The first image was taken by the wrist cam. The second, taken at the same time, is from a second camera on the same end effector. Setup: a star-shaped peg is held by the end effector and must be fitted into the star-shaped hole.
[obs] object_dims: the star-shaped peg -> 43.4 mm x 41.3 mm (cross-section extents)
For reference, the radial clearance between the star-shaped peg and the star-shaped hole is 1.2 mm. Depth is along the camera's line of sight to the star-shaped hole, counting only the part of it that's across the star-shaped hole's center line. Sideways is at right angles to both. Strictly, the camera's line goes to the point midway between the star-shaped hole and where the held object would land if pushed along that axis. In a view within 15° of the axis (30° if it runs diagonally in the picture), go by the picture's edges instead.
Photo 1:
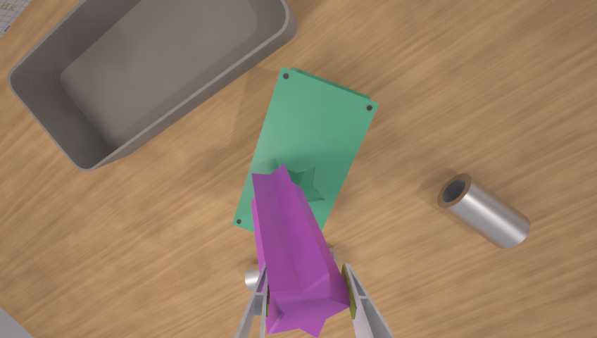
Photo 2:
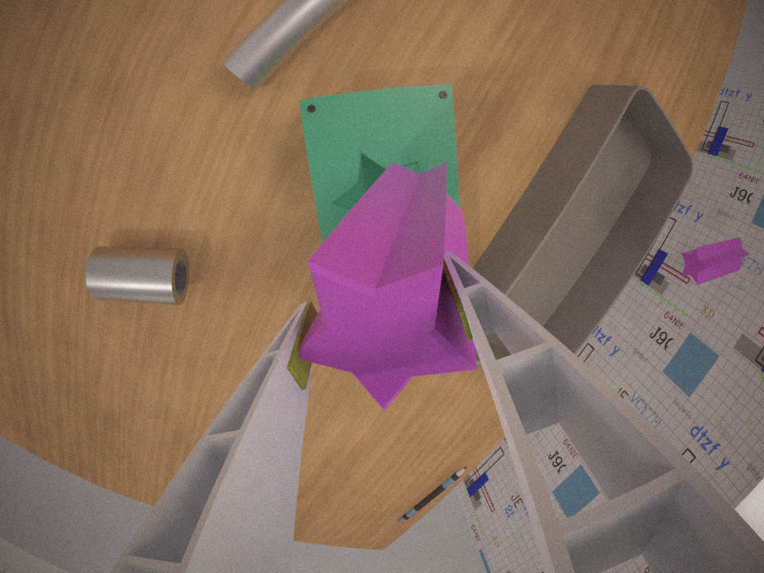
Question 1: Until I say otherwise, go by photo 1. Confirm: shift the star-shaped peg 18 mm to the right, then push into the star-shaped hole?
No. Swing the star-shaped peg's back end 20 degrees to the left, pivoting on its leading end. Roll it 15 degrees clockwise, as seen from its back end. Then make that move, and slide it straight in.
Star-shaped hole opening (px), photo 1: (295, 188)
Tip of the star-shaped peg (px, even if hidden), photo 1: (273, 187)
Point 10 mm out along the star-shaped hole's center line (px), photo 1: (294, 193)
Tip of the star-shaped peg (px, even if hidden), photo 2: (420, 197)
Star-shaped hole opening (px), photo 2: (382, 195)
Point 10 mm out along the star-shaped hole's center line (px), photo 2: (385, 199)
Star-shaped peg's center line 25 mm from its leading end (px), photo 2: (416, 211)
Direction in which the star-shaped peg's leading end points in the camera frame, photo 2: [0.17, -0.47, 0.86]
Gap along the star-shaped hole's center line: 13 mm
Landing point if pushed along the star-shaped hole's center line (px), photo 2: (414, 191)
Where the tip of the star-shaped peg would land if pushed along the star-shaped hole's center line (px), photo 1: (276, 181)
